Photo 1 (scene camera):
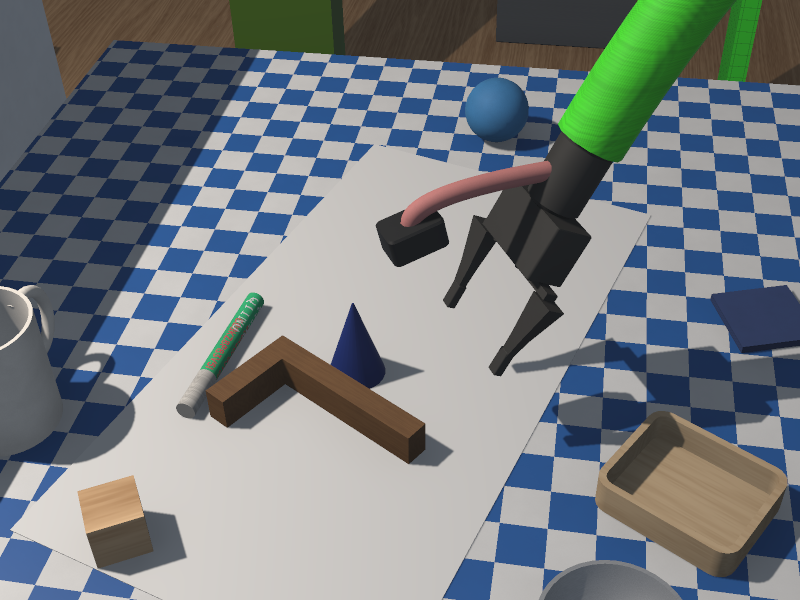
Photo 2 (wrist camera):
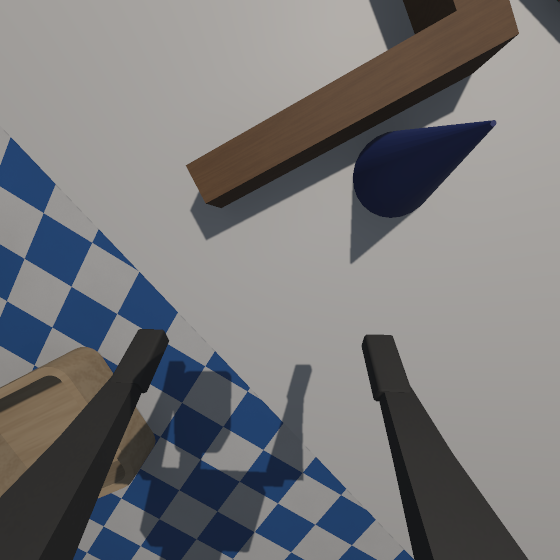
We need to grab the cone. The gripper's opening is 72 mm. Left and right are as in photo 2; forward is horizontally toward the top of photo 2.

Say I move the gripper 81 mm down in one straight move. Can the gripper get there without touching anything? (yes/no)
no
